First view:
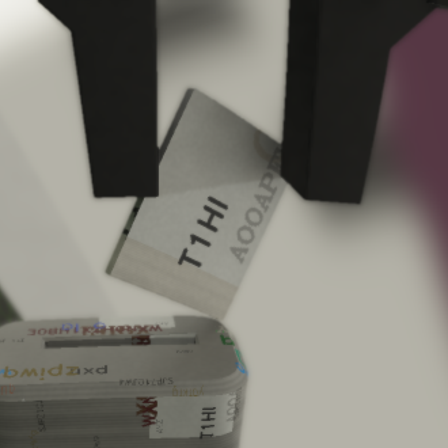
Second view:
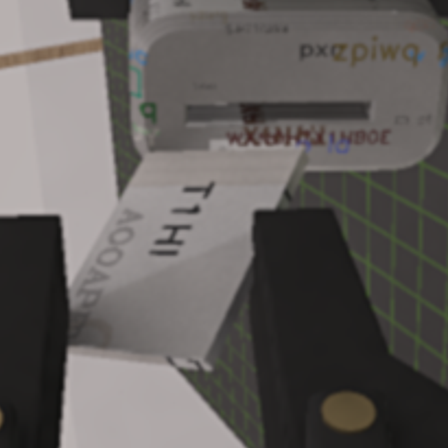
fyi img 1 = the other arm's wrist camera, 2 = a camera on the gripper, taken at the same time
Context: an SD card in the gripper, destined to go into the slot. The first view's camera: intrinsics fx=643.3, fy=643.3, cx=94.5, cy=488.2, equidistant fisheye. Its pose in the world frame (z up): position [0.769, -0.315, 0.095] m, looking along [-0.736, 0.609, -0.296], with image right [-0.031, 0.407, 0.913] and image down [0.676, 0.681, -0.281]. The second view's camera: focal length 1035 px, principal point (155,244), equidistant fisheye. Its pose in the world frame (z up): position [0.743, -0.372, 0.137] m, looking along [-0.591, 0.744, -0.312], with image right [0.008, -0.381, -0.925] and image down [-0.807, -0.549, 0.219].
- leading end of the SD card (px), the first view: (167,298)
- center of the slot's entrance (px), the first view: (119,340)
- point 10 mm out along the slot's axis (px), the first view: (118,284)
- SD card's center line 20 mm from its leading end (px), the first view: (218,187)
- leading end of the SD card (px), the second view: (225,154)
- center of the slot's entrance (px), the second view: (280,113)
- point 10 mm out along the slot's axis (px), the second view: (289,152)
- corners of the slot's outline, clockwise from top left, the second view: (188,105), (372,103), (370,121), (188,124)
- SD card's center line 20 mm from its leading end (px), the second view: (162,274)
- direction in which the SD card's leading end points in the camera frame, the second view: [0.41, -0.76, 0.51]
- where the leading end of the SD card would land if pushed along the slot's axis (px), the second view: (222,130)
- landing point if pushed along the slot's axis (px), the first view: (166,331)
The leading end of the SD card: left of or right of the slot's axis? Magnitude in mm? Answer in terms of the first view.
8 mm right
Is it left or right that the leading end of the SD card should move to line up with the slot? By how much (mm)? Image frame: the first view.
8 mm left
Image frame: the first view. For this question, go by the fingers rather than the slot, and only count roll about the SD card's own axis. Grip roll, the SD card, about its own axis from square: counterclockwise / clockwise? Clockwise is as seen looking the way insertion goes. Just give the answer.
counterclockwise
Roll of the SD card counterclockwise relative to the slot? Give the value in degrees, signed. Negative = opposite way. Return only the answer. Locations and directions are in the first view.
24
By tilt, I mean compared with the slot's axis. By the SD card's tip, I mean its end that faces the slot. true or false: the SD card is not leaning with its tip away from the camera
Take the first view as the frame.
true
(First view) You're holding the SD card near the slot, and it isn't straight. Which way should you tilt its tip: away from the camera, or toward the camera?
away
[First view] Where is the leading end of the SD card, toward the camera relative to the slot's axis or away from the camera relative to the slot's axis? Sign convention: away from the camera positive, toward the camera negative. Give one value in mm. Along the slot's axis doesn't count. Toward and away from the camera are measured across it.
3
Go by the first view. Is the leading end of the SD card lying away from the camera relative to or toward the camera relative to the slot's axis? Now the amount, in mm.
3 mm away
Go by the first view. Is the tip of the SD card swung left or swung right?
It's swung left.
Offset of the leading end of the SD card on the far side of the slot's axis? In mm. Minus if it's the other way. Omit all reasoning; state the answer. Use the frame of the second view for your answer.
1
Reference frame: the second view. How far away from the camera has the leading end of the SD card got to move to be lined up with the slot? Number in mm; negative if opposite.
-1
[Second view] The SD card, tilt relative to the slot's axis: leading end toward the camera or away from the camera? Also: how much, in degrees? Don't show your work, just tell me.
14 deg toward
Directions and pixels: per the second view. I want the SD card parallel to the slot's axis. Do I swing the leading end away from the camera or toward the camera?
away
